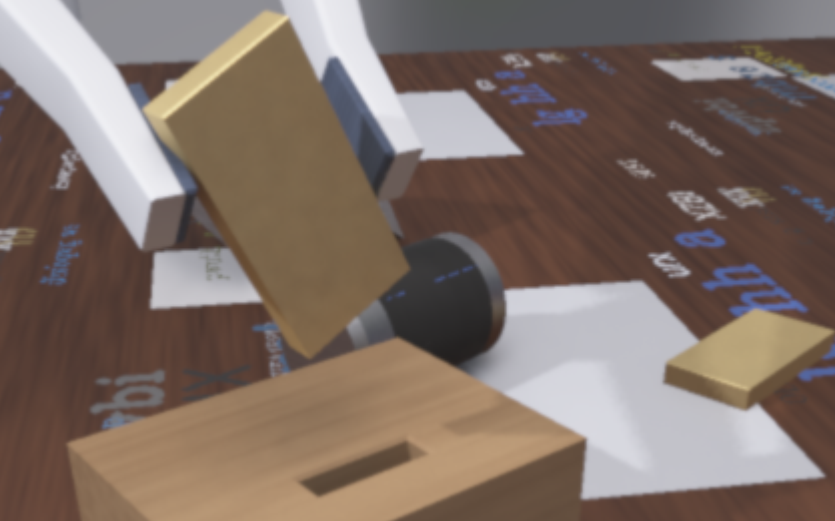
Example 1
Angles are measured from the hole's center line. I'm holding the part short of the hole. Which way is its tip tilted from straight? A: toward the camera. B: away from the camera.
B
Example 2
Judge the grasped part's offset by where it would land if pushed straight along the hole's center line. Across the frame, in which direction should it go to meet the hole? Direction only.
right
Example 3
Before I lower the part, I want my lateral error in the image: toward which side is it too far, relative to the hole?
The left.
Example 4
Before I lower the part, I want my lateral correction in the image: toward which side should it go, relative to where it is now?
The right.
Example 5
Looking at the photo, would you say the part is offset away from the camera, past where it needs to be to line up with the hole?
Yes
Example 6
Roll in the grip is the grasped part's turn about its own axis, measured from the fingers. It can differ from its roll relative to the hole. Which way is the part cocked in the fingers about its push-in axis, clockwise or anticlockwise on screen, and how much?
anticlockwise, 3°
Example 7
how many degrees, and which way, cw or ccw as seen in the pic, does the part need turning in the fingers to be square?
3° cw
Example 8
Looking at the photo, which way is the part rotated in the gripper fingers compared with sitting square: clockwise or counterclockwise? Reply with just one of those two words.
counterclockwise
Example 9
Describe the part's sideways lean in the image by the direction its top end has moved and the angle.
Left, 22°
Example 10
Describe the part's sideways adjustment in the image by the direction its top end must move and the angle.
Right, 22°
